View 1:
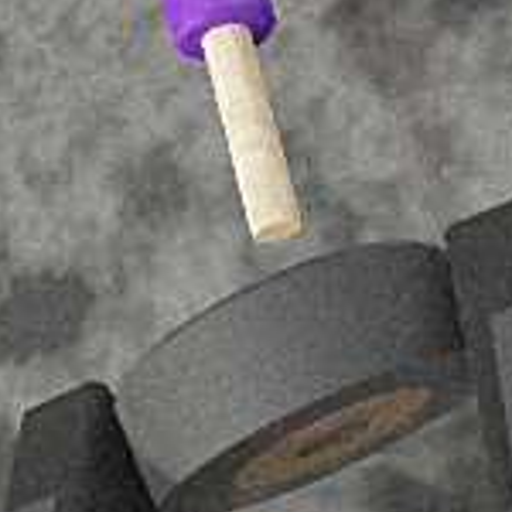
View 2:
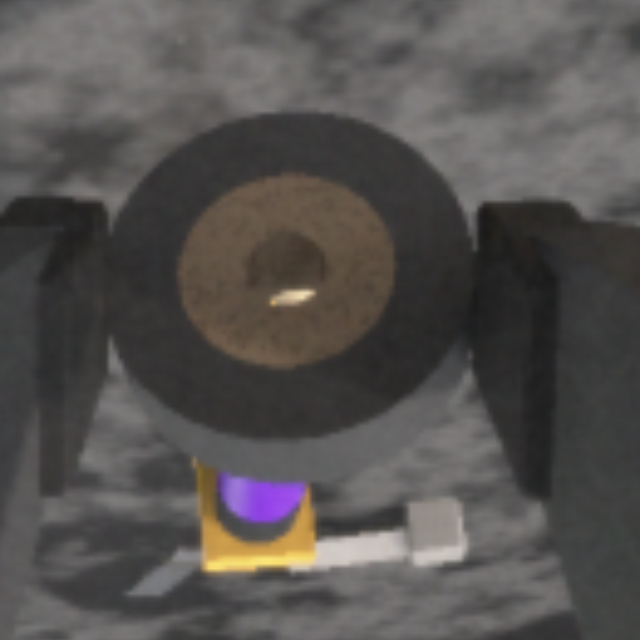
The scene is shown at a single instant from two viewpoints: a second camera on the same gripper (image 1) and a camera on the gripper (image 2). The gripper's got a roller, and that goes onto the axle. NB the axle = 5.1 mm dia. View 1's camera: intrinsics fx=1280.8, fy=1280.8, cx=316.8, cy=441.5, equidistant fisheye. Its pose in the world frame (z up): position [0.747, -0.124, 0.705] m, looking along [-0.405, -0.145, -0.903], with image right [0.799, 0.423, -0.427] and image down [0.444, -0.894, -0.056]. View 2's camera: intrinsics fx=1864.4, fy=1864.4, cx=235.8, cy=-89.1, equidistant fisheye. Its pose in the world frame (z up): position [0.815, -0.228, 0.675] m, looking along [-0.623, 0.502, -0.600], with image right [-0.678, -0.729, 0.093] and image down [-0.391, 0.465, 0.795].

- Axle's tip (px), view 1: (277, 231)
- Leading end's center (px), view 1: (282, 332)
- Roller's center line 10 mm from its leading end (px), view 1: (330, 435)
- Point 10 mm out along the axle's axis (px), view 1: (302, 325)
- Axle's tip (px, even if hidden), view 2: (305, 260)
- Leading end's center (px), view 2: (297, 322)
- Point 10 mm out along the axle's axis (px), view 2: (315, 212)
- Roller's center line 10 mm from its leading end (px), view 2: (286, 270)
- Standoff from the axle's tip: 14 mm
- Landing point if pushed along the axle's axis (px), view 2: (285, 382)
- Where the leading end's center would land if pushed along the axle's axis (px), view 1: (244, 188)

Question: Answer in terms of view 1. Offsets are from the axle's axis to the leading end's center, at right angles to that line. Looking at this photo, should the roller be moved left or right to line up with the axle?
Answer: It should be moved right.

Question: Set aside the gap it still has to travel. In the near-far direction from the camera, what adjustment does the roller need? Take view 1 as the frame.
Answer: Move it farther from the camera.

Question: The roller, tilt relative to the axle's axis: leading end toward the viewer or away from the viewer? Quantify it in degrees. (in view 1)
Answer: Away, 1°

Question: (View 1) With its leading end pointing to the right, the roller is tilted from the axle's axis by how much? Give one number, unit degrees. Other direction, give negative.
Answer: -10
